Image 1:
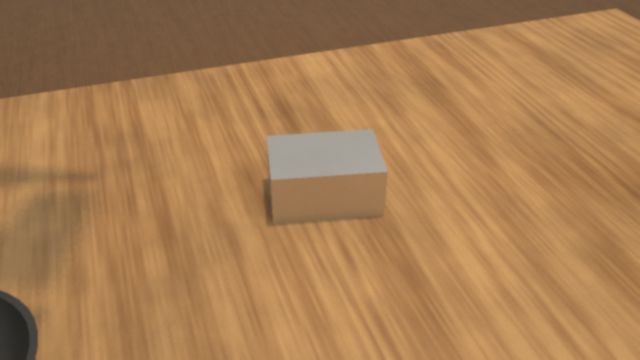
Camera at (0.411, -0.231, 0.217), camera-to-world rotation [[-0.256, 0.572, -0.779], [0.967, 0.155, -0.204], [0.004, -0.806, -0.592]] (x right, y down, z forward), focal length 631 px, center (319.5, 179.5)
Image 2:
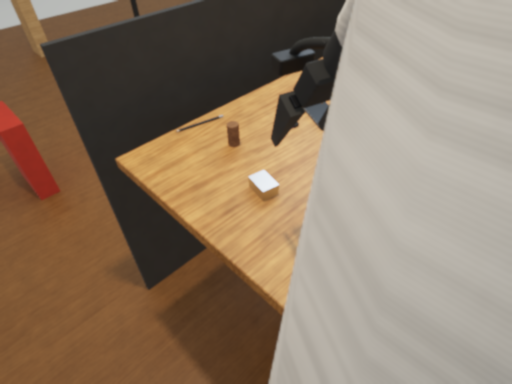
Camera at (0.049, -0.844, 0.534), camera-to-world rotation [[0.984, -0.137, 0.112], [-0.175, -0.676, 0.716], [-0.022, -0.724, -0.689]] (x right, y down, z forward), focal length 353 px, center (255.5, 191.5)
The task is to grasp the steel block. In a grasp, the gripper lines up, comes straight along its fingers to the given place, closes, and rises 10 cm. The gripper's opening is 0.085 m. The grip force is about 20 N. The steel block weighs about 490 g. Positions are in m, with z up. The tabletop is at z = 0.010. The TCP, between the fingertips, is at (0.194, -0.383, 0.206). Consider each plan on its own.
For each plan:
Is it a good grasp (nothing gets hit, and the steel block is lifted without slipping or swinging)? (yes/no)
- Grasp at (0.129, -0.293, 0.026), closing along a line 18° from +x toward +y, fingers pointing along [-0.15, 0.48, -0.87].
yes
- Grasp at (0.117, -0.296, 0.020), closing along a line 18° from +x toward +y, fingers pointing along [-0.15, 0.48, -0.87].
no
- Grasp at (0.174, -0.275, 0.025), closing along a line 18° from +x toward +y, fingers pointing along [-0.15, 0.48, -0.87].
no
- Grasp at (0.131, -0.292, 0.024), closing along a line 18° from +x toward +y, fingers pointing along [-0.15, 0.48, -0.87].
yes
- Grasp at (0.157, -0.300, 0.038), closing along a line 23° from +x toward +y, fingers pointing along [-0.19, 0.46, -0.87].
yes
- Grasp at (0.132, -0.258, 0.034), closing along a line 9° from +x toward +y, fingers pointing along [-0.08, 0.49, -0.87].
no
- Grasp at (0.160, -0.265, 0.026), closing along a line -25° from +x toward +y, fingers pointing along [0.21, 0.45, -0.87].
no
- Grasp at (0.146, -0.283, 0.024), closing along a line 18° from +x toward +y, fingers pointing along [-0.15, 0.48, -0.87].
yes
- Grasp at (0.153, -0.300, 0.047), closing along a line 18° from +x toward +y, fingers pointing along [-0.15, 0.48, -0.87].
no
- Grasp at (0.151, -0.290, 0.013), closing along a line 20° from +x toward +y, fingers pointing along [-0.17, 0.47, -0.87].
no
